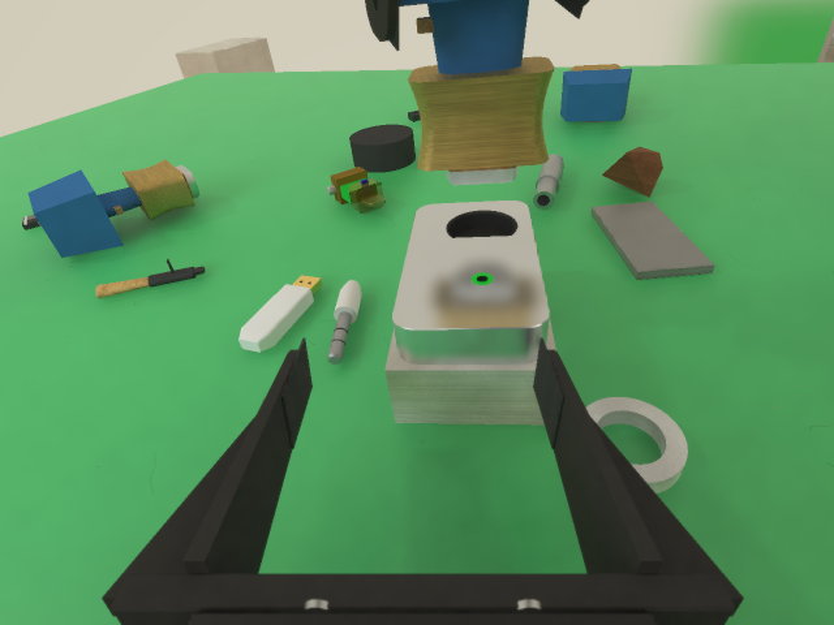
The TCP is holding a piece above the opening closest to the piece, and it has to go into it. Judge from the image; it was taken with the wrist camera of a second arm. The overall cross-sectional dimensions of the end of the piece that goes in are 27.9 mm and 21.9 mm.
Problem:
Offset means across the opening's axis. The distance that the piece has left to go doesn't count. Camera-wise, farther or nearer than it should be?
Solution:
Nearer
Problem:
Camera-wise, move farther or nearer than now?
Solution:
Farther
